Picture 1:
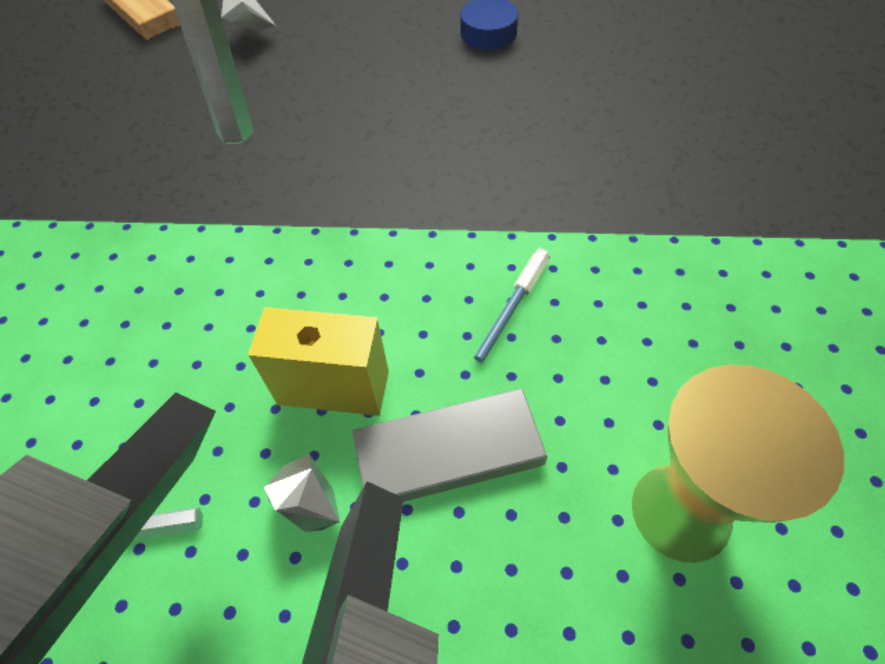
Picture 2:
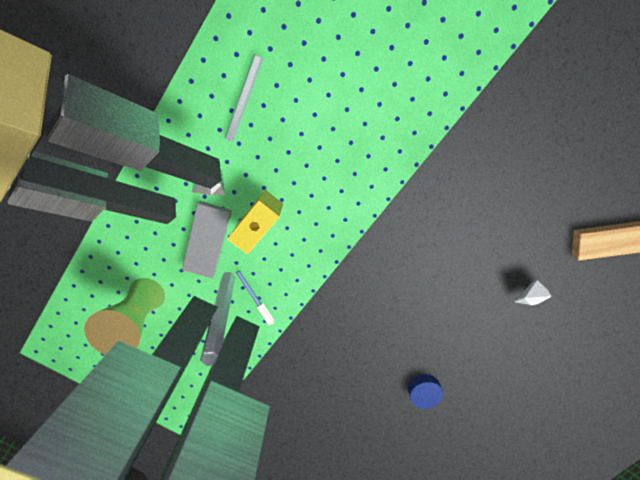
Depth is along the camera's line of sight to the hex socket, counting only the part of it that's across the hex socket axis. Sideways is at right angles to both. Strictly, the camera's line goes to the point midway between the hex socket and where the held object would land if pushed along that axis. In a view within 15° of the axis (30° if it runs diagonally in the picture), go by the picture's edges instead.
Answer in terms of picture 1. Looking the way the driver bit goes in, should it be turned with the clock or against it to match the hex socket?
With it
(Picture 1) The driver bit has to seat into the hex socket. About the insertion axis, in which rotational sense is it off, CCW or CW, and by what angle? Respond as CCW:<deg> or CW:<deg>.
CCW:12
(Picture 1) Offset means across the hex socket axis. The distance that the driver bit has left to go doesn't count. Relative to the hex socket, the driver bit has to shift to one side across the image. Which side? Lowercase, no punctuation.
left
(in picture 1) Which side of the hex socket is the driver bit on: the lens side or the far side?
the lens side
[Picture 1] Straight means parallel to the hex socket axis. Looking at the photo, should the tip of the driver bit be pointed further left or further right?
It should be pointed further right.
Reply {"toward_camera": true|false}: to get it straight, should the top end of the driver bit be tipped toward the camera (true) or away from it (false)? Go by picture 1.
{"toward_camera": true}
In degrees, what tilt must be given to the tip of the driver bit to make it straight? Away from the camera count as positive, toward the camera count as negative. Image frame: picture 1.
+6°
